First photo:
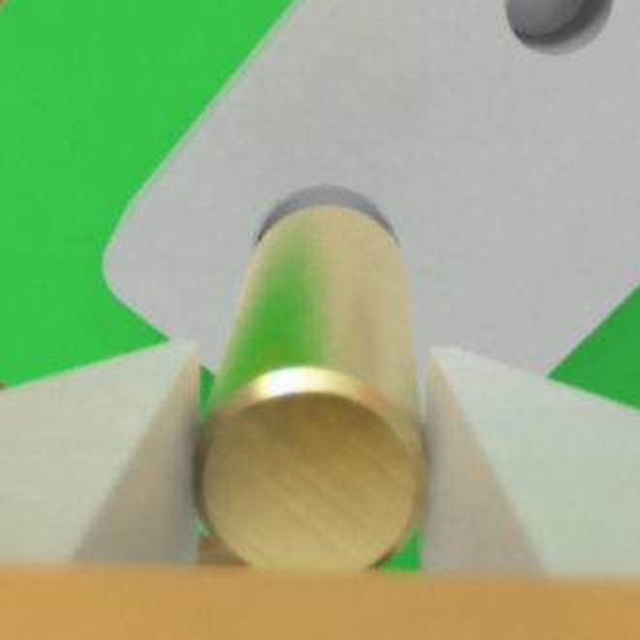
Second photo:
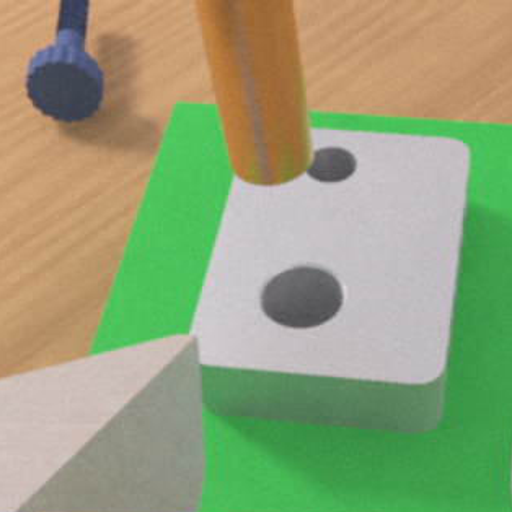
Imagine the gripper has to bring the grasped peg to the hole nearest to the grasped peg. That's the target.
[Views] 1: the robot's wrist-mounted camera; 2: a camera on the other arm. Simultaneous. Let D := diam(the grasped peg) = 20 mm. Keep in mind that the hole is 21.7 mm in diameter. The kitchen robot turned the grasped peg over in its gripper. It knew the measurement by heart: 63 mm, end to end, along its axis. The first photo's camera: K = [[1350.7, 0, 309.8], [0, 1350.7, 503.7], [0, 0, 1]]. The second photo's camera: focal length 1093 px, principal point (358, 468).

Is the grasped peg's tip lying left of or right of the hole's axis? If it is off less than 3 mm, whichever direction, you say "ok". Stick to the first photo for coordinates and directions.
ok
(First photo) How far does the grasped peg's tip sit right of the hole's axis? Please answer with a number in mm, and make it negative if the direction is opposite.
+0.4
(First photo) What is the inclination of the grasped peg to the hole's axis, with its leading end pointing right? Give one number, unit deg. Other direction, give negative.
+2
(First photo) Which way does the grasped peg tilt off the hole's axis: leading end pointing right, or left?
Right
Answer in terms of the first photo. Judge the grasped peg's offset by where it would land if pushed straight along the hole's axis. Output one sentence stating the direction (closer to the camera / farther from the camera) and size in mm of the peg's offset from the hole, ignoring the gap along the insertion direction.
The peg is 9.0 mm closer to the camera.
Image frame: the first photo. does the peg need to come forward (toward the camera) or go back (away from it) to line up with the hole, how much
back, 9.0 mm
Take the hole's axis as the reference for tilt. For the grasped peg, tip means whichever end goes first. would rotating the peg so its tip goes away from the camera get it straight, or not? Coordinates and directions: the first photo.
no
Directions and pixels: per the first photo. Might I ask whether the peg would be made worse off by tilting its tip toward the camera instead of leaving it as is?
No
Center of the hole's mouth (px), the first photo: (324, 260)
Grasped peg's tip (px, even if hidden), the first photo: (327, 283)
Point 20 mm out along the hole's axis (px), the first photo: (324, 303)
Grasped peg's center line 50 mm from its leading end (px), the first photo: (313, 432)
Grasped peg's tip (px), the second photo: (272, 161)
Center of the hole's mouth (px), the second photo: (302, 295)
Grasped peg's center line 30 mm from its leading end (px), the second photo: (252, 50)
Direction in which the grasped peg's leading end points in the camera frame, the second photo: [0.07, 0.56, 0.83]
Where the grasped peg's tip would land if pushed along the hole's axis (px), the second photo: (286, 273)
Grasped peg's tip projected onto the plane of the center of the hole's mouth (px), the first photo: (327, 202)
